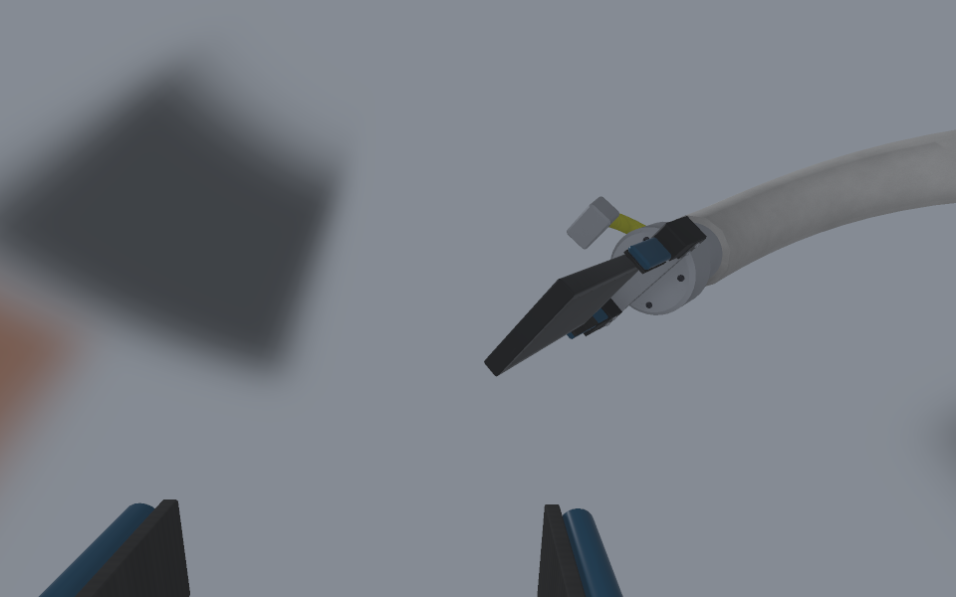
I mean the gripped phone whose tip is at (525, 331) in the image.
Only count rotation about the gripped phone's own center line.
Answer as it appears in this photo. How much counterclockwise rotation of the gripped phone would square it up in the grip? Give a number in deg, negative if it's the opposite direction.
-2
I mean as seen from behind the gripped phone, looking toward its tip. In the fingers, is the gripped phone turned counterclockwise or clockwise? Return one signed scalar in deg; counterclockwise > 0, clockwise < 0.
-2
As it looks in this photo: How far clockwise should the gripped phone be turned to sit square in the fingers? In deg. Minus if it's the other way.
2
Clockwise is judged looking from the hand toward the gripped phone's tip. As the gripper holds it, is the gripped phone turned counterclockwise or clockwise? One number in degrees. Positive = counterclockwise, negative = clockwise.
-2
